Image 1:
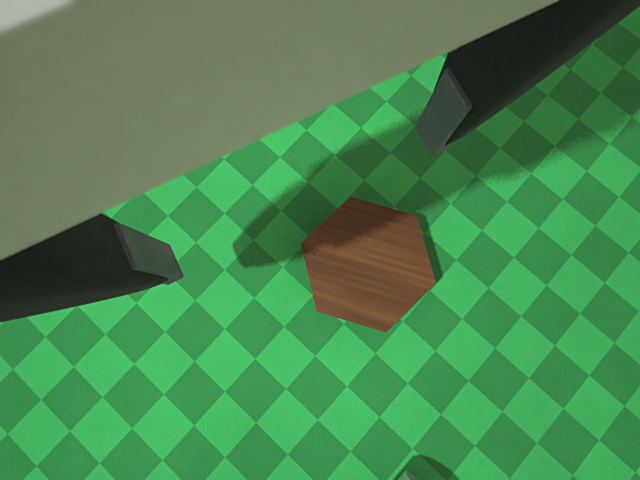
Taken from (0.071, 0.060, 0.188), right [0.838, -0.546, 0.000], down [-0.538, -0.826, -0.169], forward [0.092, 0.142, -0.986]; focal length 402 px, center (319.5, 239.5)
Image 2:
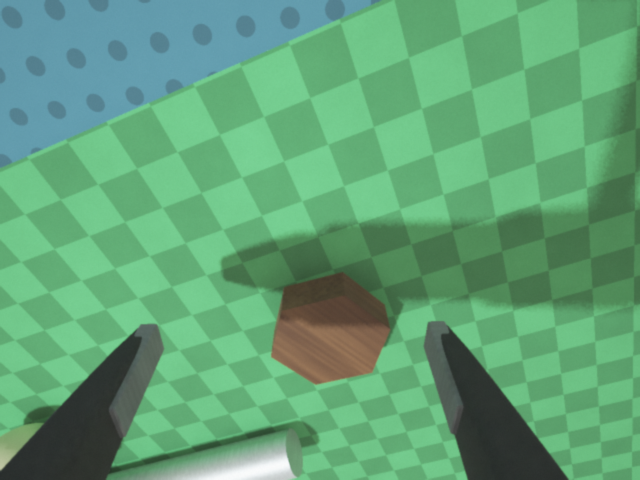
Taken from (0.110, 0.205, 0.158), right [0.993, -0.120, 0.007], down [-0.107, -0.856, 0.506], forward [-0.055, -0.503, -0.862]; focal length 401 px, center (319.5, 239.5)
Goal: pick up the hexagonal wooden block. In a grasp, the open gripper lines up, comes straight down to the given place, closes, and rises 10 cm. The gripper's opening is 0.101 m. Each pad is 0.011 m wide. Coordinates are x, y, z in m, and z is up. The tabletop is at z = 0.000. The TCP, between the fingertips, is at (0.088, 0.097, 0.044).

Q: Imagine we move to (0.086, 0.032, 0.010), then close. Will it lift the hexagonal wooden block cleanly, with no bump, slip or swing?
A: No
